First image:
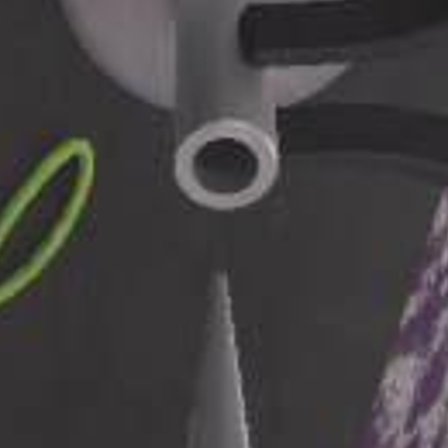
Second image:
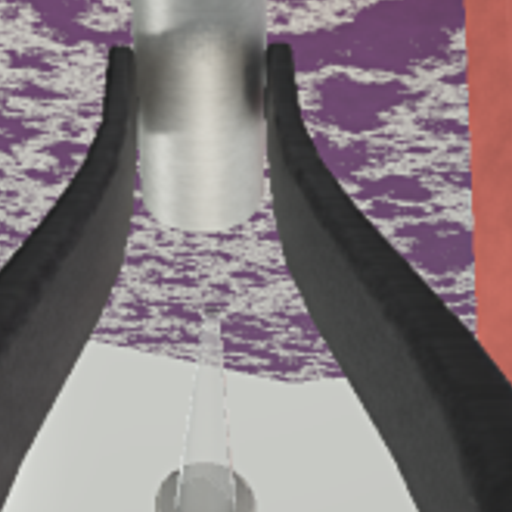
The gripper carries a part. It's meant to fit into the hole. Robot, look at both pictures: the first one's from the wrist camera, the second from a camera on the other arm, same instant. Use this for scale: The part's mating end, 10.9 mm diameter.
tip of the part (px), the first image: [218, 278]
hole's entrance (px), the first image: [225, 167]
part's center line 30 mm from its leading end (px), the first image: [218, 411]
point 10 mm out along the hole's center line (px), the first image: [225, 205]
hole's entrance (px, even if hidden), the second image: [202, 190]
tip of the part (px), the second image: [211, 311]
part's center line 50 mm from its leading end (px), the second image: [205, 503]
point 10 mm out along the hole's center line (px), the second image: [203, 240]
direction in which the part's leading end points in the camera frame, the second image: [0.01, -0.83, -0.56]
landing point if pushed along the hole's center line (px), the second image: [209, 185]
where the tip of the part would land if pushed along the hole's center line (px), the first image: [219, 172]

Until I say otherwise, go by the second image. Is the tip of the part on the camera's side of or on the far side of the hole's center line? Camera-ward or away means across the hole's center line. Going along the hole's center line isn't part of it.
far side

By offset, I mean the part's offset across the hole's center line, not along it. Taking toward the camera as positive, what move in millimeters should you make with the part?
1.0 mm

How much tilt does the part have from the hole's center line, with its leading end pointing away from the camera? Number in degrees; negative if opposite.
0

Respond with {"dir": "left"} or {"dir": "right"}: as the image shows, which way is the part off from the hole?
{"dir": "right"}

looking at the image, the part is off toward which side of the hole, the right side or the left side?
the right side
